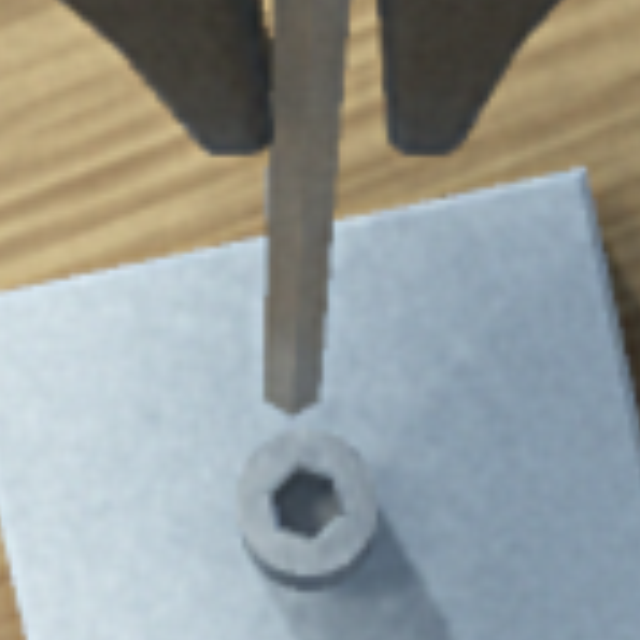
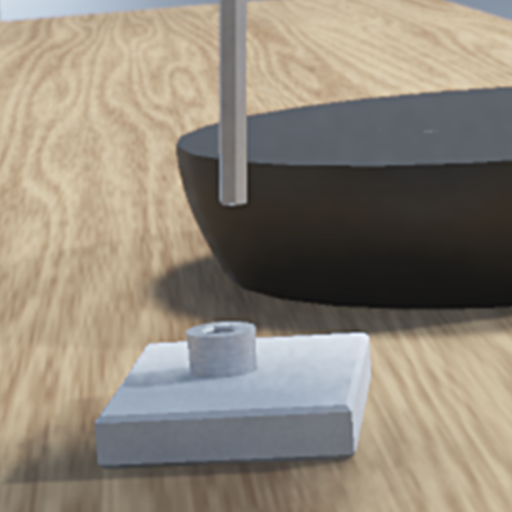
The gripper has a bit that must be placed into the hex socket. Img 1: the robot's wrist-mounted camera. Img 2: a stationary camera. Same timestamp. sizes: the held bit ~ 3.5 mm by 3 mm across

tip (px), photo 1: (291, 386)
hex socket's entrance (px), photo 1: (306, 502)
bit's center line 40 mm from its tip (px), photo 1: (308, 30)
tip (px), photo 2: (232, 202)
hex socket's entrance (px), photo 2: (220, 329)
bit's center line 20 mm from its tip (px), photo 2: (232, 37)
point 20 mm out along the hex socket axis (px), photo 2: (208, 168)
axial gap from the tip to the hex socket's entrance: 16 mm
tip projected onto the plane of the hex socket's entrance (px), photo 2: (242, 328)
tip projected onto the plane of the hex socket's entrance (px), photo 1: (298, 455)

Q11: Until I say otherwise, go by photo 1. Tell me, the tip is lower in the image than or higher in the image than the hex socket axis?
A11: higher

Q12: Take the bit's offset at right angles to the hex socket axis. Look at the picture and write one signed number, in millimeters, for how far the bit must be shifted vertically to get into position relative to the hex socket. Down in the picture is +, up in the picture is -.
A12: +3 mm

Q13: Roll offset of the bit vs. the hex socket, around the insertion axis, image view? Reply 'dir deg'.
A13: cw 12

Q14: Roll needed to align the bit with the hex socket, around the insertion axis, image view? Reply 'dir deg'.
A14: ccw 12

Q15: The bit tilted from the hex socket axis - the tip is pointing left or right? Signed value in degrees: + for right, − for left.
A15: -3

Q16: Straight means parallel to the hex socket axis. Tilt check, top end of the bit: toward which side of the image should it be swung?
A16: Left

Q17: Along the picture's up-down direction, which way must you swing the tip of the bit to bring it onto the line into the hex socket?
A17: Upward

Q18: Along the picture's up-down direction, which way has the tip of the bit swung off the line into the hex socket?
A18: Downward

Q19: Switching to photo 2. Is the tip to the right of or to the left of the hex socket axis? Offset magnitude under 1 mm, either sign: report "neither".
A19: right

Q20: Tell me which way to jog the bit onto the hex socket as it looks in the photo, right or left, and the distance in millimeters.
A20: Left, 3 millimeters
